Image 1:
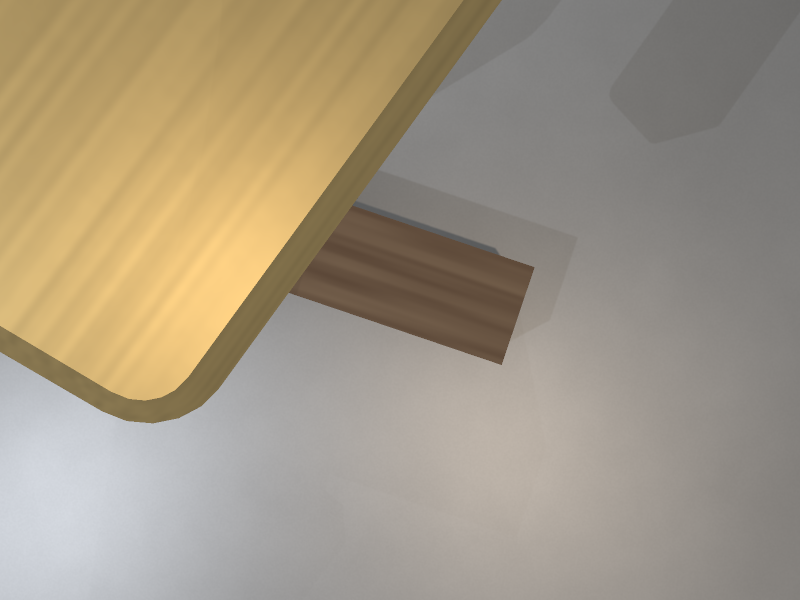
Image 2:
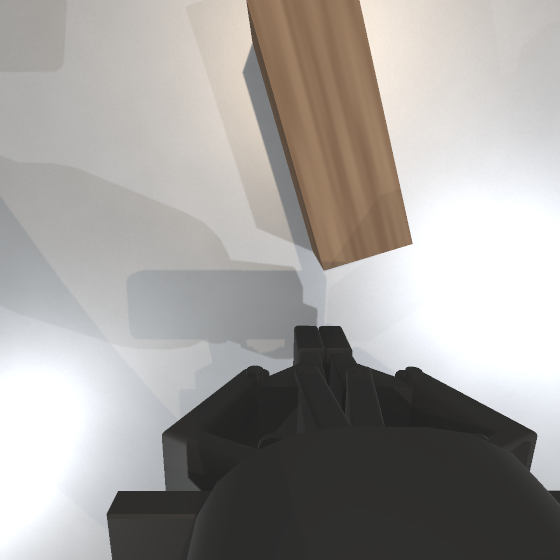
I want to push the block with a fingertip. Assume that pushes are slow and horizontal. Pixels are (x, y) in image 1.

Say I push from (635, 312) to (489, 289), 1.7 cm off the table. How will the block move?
It slides along with almost no turn.
